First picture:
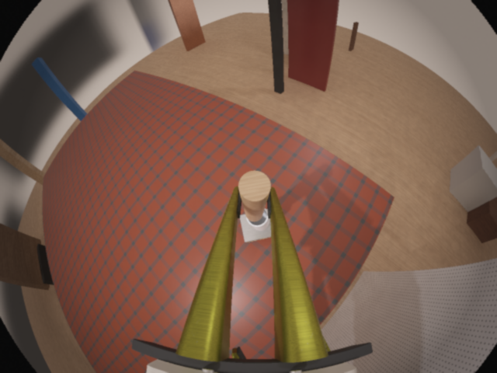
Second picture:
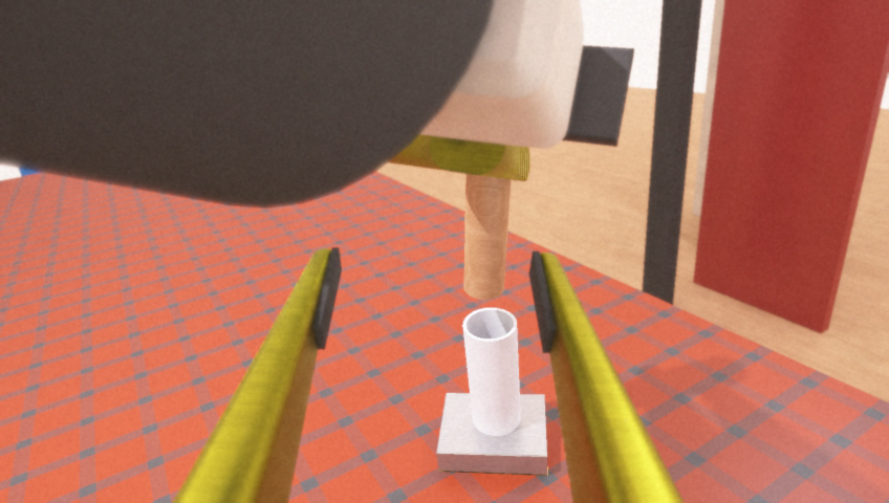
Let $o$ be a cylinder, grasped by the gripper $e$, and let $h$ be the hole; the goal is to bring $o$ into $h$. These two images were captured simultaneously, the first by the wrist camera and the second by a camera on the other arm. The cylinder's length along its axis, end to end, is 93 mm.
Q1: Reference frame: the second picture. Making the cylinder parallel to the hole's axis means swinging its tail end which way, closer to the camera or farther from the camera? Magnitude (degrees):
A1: 1.5 deg farther

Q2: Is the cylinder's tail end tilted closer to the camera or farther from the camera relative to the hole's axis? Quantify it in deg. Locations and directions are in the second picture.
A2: 1.5 deg closer
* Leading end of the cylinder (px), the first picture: (254, 212)
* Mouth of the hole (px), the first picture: (257, 215)
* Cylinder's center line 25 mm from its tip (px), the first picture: (254, 208)
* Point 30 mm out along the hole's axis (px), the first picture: (254, 211)
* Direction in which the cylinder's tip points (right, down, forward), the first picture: [-0.01, 0.31, 0.95]
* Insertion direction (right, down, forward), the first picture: [0.08, 0.30, 0.95]
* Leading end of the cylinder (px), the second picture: (483, 287)
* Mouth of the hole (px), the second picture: (489, 323)
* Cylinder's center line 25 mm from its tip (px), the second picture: (485, 243)
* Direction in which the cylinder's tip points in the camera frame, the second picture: [0.01, 0.85, 0.53]
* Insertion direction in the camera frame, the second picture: [0.10, 0.86, 0.51]
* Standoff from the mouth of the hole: 22.2 mm
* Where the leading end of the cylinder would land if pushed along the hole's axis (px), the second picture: (486, 323)
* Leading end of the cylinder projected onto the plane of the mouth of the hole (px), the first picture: (255, 216)

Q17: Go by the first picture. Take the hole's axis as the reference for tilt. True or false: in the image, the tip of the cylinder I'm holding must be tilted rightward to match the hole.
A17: True
